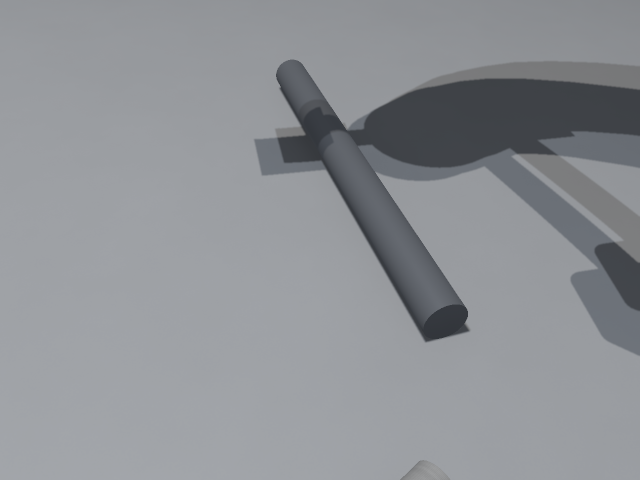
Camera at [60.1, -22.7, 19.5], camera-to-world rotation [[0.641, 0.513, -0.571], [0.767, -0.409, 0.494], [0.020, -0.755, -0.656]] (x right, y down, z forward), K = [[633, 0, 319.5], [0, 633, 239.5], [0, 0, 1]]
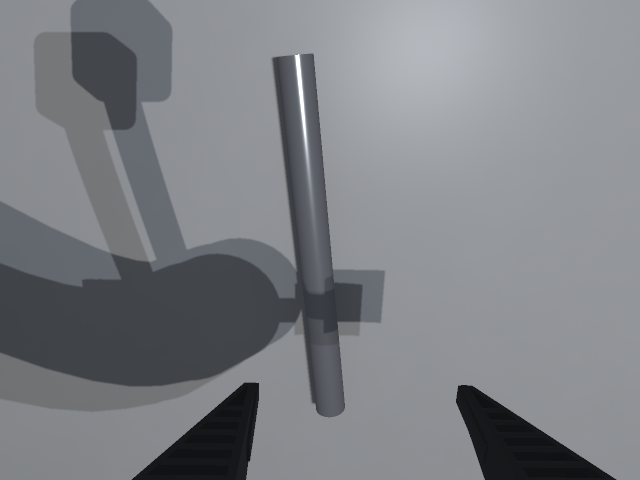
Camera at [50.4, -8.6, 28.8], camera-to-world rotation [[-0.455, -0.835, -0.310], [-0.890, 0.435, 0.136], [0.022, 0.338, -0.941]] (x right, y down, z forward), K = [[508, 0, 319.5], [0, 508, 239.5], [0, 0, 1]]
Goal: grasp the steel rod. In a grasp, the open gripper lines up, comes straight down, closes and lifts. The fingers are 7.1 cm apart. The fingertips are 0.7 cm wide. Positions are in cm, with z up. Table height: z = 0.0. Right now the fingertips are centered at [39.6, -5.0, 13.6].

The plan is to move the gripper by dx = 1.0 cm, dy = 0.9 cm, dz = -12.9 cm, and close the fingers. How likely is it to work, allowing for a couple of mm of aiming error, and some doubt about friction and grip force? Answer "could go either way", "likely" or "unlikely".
likely
